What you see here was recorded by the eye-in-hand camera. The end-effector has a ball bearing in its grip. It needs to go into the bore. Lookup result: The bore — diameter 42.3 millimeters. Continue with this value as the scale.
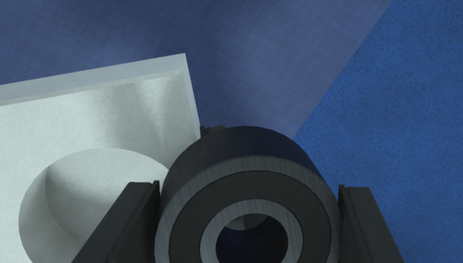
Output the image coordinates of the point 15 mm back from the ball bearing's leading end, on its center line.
[249, 234]

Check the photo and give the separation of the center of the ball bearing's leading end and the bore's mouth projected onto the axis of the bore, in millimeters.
1.5 mm

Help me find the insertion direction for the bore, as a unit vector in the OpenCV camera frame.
[-0.15, -0.27, 0.95]

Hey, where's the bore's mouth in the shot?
[109, 226]

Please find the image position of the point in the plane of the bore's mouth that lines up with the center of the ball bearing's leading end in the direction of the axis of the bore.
[242, 199]

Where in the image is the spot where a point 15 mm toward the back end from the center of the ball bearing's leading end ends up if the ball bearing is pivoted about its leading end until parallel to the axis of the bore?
[248, 235]

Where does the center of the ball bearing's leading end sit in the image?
[242, 202]

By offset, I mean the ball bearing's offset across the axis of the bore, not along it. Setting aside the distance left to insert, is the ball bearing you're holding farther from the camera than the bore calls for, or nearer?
Nearer

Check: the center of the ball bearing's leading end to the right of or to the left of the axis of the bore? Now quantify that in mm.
right, 32.5 mm

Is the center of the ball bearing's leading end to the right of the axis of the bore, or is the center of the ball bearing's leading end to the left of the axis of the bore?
right

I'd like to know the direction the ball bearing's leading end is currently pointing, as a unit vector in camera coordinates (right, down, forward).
[-0.16, -0.26, 0.95]
